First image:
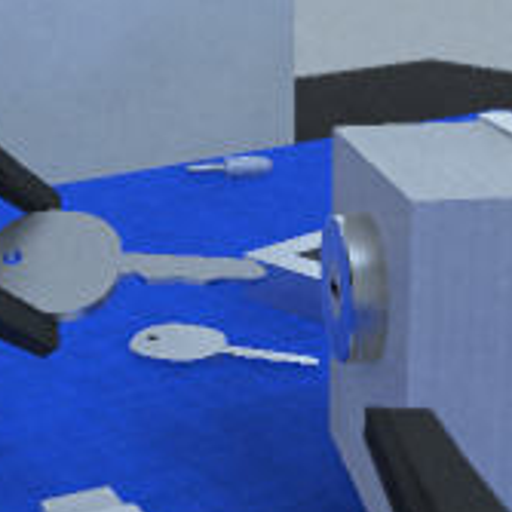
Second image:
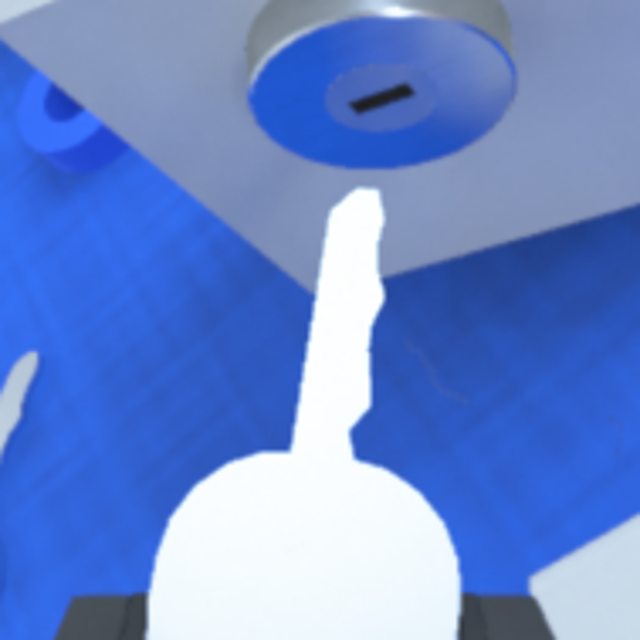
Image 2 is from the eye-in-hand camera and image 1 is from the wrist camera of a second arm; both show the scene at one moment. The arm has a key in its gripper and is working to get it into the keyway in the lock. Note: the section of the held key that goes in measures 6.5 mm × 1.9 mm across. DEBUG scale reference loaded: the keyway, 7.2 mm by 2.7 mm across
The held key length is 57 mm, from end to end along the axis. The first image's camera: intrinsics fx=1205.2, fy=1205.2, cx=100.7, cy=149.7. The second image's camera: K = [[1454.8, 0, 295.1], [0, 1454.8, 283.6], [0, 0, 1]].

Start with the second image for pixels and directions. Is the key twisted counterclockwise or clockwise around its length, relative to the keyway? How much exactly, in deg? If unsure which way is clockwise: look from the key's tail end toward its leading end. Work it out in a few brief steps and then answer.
Across its leading end, its midline runs from (357, 194) to (376, 196)
Matched to the keyway, that would run from (358, 196) to (375, 194)
So it's rolled about 30° clockwise
Answer: clockwise, 30 deg

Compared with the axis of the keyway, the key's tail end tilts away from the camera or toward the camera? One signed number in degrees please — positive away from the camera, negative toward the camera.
3

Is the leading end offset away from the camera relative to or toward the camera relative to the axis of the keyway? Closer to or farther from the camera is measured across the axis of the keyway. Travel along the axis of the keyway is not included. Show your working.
The second image: leading end at (367, 195), keyway at (381, 98)
The first image: leading end at (265, 275), keyway at (334, 288)
Let g be the gap along the axis, d the offset away from the second image's camera, and s the offset to the right in the second image
s ≈ -2.2 mm
In the second image it looks 9.8 mm out along the axis: 0.81 g + 0.58 d = 9.8
In the first image it looks -3.1 mm across the axis (down is positive): 0.71 d + 0.7 s = -3.1
Solving: g = 13.7 mm, d = -2.2 mm
Answer: toward

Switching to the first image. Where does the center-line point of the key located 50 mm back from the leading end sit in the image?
(18, 262)

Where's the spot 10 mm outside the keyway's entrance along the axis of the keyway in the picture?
(284, 290)

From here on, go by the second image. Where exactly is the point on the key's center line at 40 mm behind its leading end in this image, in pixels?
(308, 574)

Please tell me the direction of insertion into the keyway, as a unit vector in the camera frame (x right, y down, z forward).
[-0.03, -0.88, 0.48]

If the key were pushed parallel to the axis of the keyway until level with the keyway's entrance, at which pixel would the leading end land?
(360, 88)

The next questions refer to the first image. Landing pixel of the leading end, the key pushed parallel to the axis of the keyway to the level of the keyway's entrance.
(333, 272)

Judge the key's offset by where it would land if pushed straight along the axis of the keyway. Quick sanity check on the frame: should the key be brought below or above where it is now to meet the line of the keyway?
Below

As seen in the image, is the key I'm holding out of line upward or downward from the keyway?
upward
